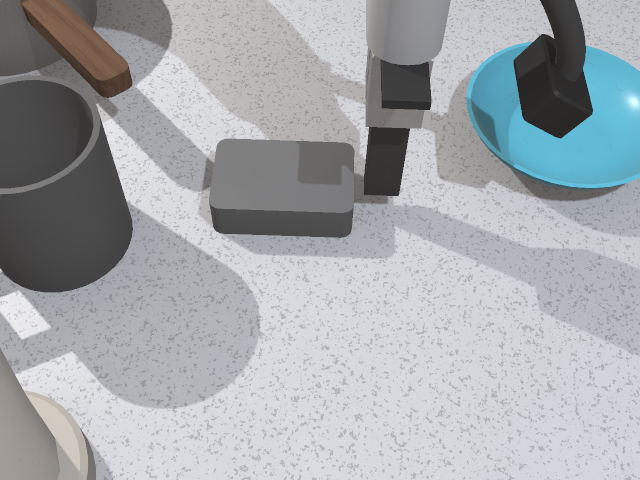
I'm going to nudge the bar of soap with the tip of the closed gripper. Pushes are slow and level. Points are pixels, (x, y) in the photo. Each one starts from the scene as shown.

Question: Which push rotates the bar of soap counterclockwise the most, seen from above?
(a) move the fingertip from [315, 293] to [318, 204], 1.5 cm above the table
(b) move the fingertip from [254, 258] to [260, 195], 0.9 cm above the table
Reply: (a)

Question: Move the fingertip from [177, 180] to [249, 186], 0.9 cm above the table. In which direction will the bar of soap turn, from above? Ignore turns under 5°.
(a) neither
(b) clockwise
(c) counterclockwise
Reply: a

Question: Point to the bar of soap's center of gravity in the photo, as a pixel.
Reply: [283, 187]

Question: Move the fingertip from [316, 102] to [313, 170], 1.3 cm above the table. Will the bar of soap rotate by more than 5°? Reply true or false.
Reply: true

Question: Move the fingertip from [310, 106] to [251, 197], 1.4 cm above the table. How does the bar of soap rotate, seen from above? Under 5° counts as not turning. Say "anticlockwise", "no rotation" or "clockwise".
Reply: anticlockwise

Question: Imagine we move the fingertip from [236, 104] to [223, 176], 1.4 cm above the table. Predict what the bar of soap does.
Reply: It slides, and turns counterclockwise by about 25° (seen from above).
